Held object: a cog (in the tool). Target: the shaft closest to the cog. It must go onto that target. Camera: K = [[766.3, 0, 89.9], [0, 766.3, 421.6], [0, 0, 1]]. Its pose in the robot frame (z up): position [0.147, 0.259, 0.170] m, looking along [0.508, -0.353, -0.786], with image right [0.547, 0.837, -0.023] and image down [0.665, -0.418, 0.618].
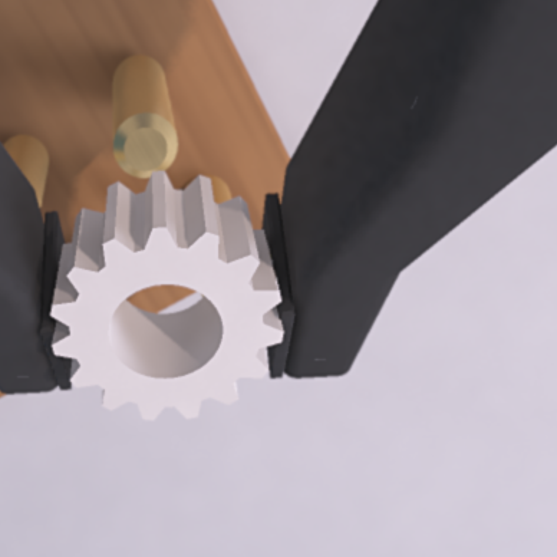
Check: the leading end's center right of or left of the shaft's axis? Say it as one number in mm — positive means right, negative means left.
0.7
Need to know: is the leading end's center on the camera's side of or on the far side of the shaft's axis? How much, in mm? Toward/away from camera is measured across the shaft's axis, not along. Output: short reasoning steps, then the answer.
Leading end at (163, 270), shaft at (145, 149)
Gap along the axis ≈ 34.9 mm
Pushed straight on, it lands at (152, 171)
Its miss has a component of 22.9 px away from the camera
Scale that way ≈ 6.11 px/mm
Offset = 22.9 / 6.11 = 3.7 mm
So: Far side, 3.7 mm
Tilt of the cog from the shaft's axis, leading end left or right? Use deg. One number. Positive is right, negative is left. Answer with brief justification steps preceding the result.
Leading end at (163, 270)
10 mm back along its center line: (164, 314)
If it were straight, that would be at (168, 310)
The difference has a component of 3.6 px left
At about 8.54 px/mm, that's 3.6 / 8.54 = 0.4 mm
Its tail end leans asin(0.4 / 10) = 2° that way, so its leading end points right
So: 2
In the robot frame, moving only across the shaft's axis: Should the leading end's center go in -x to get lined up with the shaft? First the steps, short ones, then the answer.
Move right ≈ -0.7 mm, along [0.41, 0.91, 0.00]
Move away from the camera ≈ -3.7 mm, along [0.91, -0.41, 0.00]
x: -0.7 × 0.41 + -3.7 × 0.91 = -3.7 mm
So: Yes
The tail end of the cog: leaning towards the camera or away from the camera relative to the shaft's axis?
Away
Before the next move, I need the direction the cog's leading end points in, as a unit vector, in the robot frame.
[-0.03, 0.06, -1.00]
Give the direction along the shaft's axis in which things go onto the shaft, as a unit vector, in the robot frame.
[0.00, 0.00, -1.00]
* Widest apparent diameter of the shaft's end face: 44 px
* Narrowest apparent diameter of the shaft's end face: 43 px
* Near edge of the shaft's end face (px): (143, 127)
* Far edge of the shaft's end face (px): (148, 171)
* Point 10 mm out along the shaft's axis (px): (147, 172)
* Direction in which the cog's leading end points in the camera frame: [0.06, -0.66, 0.75]
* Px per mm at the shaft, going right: 6.3
